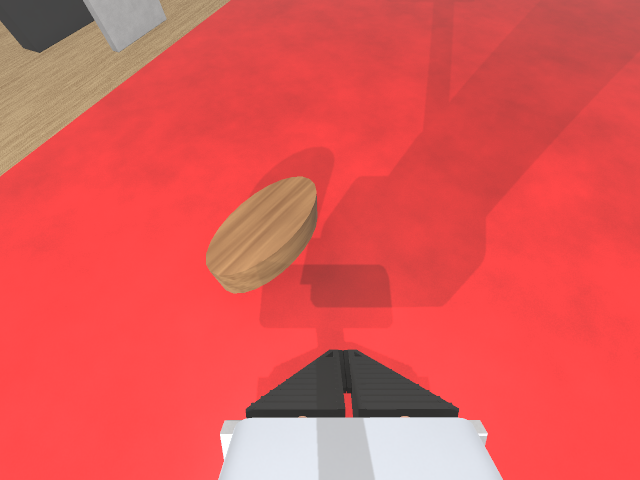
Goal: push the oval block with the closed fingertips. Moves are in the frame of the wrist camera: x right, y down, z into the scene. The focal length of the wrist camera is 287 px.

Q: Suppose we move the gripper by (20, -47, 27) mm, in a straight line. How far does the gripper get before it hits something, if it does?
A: All the way

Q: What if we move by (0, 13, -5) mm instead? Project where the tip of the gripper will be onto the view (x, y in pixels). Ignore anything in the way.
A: (343, 384)

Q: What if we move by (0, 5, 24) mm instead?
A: (339, 345)
